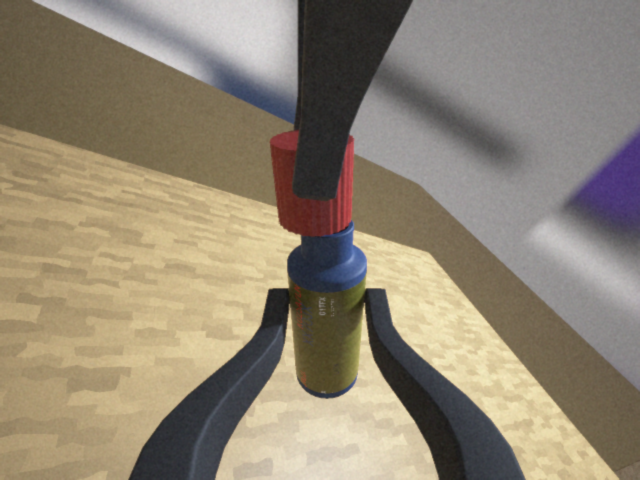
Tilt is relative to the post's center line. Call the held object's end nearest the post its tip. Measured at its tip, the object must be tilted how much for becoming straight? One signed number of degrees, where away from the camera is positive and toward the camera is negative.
-2°
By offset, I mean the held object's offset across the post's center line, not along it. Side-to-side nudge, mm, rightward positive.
3.9 mm
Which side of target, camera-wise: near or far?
Near.
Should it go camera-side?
No.
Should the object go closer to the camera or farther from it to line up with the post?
Farther
